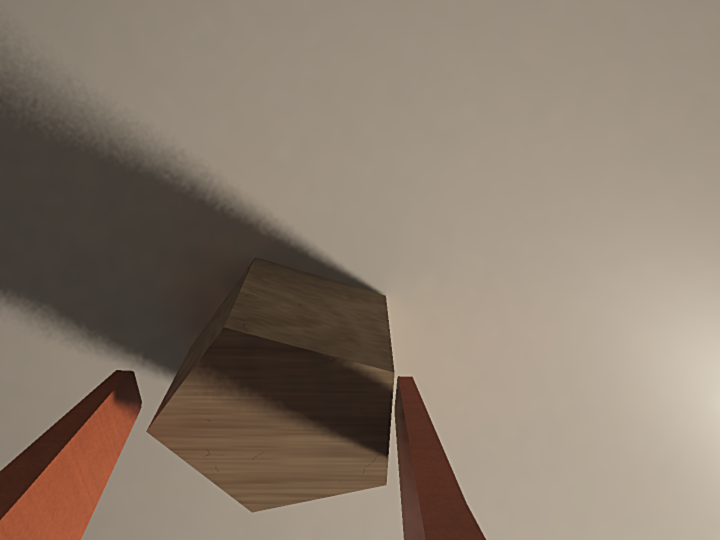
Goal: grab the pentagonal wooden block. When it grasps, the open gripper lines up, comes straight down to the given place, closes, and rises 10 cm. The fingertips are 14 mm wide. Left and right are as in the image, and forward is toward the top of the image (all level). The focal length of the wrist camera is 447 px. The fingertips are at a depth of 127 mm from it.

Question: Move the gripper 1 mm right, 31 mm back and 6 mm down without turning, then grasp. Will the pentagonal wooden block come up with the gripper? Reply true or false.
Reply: false

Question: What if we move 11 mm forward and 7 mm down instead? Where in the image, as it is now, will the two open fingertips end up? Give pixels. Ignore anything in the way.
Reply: (140, 338) and (396, 343)

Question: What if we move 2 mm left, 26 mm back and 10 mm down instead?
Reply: (163, 425) and (384, 429)

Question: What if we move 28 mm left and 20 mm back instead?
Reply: (62, 437) and (303, 441)
